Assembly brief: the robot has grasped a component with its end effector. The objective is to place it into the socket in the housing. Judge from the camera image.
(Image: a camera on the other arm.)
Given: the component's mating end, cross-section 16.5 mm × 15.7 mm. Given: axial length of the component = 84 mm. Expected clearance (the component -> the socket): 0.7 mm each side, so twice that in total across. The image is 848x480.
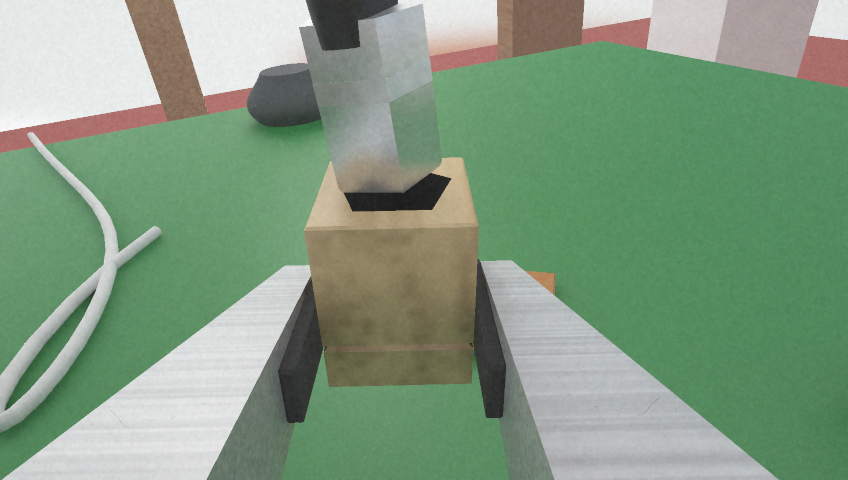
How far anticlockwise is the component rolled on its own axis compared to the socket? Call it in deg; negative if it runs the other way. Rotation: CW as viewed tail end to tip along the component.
-17

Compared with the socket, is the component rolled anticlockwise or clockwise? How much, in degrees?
17° clockwise

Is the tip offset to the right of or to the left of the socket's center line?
Left

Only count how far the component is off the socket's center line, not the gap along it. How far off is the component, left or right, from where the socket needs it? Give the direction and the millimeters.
0.9 mm left

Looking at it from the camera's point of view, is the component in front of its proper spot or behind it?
behind

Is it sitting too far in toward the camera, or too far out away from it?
Too far out away from it

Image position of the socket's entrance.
(394, 187)

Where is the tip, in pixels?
(387, 173)

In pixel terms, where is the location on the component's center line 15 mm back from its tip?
(369, 75)

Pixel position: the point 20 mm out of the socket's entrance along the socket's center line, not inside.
(387, 51)

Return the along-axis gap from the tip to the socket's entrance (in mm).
1.7

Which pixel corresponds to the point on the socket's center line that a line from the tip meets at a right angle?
(393, 177)

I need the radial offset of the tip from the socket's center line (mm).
1.9
